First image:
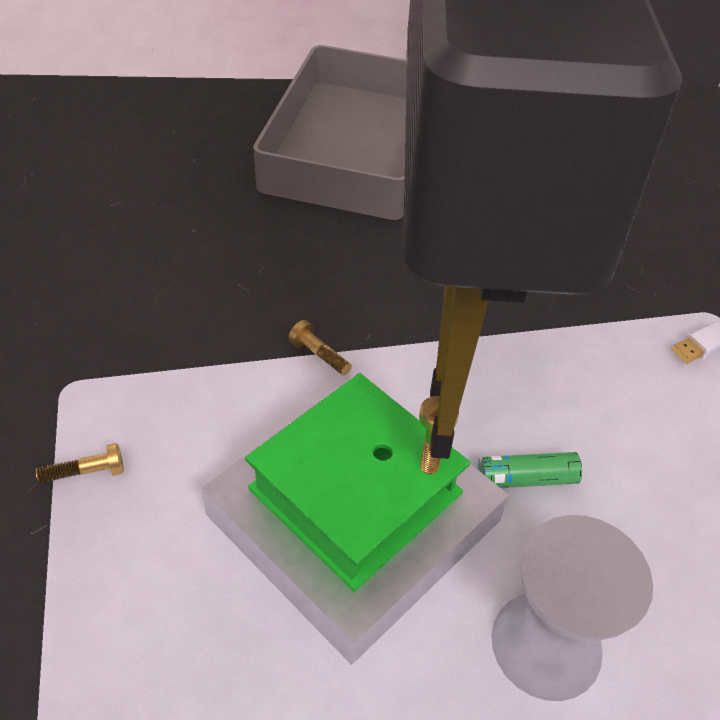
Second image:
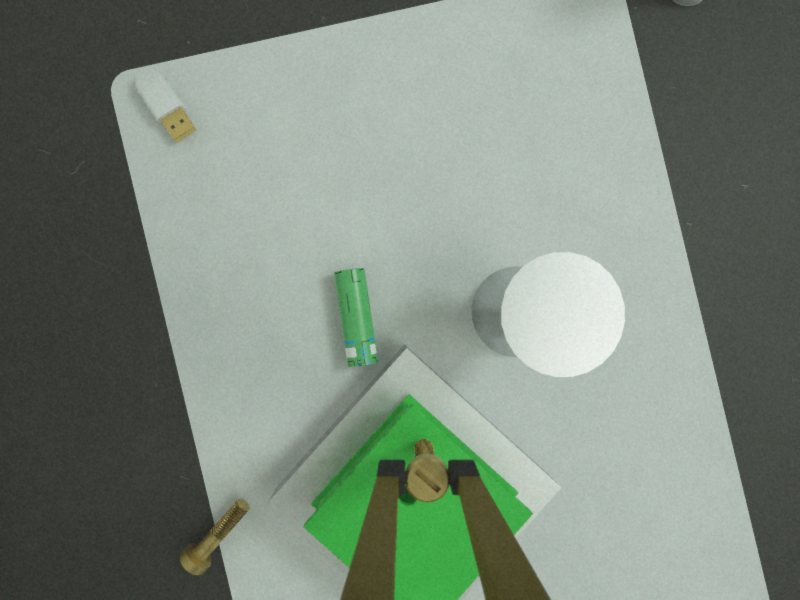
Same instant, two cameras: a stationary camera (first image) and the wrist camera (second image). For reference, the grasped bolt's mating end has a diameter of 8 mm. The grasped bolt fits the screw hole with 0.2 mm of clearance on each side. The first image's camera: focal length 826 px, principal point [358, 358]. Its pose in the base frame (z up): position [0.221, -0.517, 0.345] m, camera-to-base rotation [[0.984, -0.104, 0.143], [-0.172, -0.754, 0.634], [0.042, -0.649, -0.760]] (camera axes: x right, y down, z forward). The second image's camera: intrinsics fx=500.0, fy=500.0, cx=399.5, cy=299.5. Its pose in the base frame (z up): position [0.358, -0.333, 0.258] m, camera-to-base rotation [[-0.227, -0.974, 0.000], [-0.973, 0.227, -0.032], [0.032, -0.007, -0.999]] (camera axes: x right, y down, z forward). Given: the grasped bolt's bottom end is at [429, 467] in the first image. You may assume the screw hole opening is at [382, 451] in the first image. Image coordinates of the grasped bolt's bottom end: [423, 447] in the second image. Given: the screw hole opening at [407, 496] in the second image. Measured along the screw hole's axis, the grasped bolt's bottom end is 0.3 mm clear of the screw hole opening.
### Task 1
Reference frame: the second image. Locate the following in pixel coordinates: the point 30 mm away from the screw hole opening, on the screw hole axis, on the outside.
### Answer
[411, 528]
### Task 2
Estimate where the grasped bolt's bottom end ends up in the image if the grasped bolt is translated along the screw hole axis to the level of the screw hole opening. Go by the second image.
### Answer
[423, 447]
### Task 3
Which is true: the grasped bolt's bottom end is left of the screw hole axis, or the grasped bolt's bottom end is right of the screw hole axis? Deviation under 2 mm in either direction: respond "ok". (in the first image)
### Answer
Right
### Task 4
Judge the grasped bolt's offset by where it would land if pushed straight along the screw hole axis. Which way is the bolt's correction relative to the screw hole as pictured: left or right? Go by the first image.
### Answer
Left
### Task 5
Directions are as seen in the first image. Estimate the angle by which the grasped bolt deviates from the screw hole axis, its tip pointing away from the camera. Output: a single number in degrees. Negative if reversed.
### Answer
-3
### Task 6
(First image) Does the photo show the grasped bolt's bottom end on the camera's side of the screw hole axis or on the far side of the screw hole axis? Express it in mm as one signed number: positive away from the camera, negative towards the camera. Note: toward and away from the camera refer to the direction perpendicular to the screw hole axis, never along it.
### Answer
-4
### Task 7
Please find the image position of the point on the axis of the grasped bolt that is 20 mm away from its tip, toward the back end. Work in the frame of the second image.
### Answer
[425, 463]
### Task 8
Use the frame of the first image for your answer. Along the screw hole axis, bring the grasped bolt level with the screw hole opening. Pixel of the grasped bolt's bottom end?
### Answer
[429, 467]
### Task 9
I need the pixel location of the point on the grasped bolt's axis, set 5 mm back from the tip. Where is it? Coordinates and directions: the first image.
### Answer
[430, 460]
